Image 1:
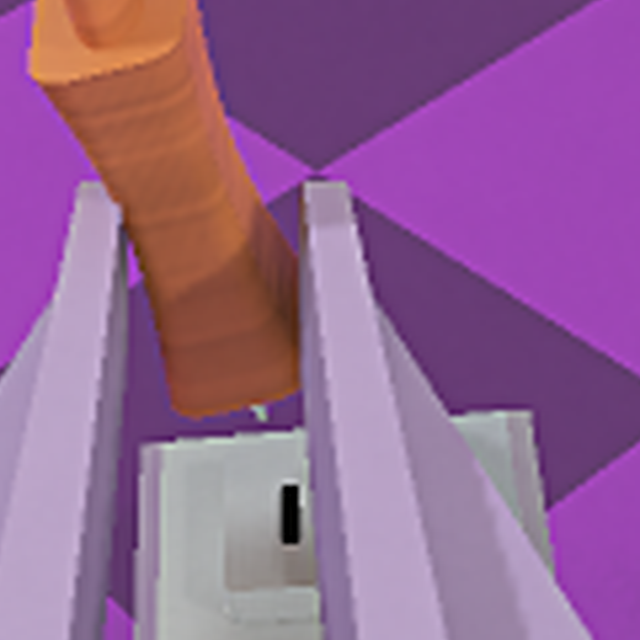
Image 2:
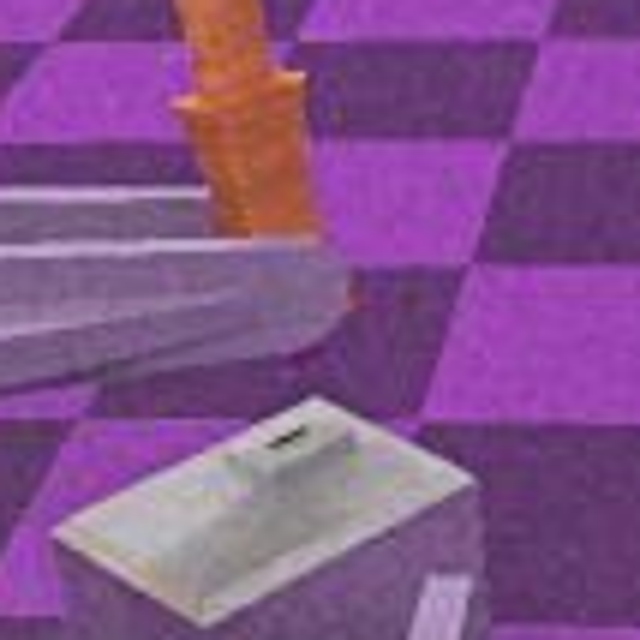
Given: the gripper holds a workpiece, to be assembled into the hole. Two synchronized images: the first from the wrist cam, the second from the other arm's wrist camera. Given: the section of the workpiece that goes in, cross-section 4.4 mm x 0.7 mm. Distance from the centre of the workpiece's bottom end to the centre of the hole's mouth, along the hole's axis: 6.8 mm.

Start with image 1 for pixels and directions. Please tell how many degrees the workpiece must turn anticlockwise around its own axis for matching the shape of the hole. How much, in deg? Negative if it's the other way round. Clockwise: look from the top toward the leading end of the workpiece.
0
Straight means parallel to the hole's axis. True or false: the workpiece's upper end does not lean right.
true
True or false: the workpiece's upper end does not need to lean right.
false
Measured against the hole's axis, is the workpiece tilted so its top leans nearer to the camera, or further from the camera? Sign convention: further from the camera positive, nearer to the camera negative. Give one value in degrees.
1
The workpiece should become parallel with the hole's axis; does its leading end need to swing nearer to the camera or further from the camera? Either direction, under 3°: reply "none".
none
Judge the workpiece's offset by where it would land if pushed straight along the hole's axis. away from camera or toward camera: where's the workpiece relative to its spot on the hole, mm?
away from camera, 4 mm
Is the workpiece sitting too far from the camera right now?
Yes
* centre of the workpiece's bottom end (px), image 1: [263, 397]
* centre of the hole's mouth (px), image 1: [290, 514]
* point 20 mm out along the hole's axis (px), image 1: [253, 272]
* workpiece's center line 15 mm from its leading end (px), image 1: [193, 217]
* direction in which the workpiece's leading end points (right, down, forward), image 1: [0.29, 0.78, 0.56]
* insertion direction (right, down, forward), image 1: [0.13, 0.80, 0.58]
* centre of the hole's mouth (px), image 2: [290, 437]
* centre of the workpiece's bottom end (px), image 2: [304, 367]
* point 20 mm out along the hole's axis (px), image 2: [267, 270]
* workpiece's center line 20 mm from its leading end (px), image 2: [262, 190]
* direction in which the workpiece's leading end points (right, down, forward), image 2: [0.16, 0.89, 0.42]
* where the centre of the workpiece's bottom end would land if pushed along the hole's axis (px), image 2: [311, 422]
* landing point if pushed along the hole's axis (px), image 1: [275, 474]
